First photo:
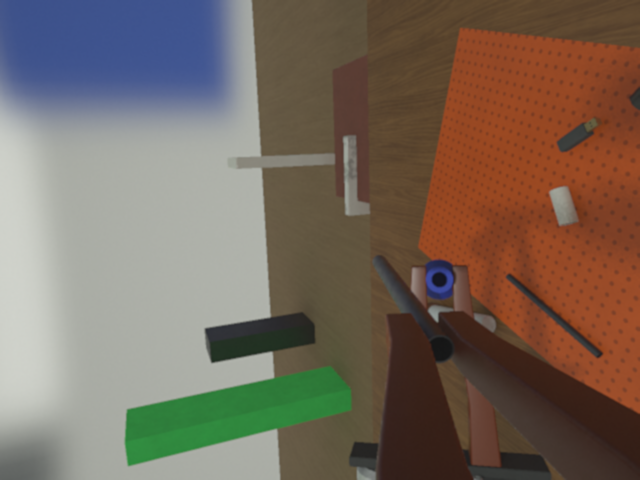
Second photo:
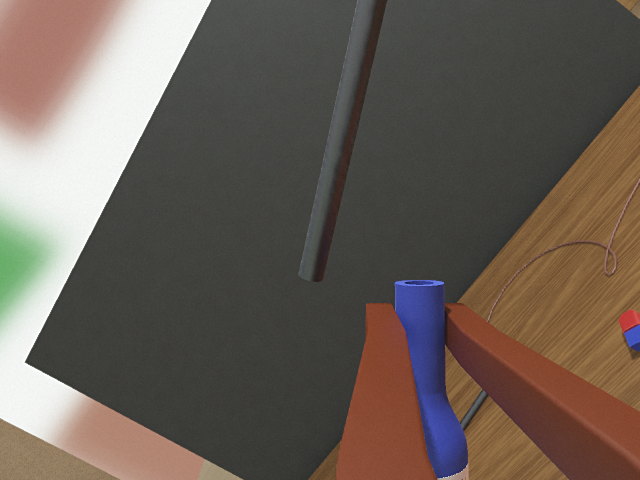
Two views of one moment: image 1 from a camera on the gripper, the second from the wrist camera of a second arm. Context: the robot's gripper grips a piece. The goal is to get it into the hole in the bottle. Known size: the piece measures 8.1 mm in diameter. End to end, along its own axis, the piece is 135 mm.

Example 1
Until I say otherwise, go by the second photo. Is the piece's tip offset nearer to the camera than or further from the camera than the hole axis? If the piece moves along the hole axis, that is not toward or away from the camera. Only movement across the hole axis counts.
Further
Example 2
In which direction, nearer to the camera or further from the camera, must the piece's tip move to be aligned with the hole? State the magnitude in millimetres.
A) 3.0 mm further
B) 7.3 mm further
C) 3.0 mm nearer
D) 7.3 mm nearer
D
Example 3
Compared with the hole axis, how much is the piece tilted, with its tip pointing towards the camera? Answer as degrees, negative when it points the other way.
-11
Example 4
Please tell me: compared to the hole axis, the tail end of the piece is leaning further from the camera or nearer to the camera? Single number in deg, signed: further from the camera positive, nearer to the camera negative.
-11
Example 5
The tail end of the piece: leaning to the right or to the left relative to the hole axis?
Right
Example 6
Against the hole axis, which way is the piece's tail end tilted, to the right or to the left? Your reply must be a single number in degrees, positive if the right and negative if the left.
15
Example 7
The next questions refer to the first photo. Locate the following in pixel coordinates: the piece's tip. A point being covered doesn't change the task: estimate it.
(379, 261)
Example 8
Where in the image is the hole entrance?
(439, 279)
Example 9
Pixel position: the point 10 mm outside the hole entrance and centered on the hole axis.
(439, 279)
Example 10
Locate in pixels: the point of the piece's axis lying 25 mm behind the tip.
(385, 270)
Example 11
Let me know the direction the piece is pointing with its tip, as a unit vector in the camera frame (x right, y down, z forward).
[0.01, -0.13, 0.99]
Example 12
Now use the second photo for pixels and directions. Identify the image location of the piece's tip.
(310, 276)
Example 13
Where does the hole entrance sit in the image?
(419, 282)
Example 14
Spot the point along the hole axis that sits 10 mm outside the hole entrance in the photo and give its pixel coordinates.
(418, 249)
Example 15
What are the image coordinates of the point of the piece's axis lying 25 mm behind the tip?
(327, 201)
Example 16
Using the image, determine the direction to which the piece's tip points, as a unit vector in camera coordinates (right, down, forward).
[-0.21, 0.95, 0.25]
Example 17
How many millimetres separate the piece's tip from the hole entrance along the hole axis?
1.4 mm
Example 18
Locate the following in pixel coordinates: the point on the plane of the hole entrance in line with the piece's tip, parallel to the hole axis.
(310, 281)
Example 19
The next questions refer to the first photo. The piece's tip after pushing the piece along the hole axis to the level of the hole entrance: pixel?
(379, 262)
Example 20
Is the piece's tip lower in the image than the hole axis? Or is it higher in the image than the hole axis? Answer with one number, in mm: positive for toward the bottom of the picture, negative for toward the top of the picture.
-10.0
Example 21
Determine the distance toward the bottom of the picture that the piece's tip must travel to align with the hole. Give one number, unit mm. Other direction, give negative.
10.0
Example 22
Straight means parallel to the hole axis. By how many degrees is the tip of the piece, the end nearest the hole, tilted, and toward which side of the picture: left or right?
14° to the left
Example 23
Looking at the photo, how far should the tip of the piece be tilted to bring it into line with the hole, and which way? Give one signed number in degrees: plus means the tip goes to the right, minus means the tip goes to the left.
14°
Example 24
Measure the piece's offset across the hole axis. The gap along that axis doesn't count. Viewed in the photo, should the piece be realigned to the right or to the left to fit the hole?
Right
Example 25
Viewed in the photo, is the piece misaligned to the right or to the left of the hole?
Left
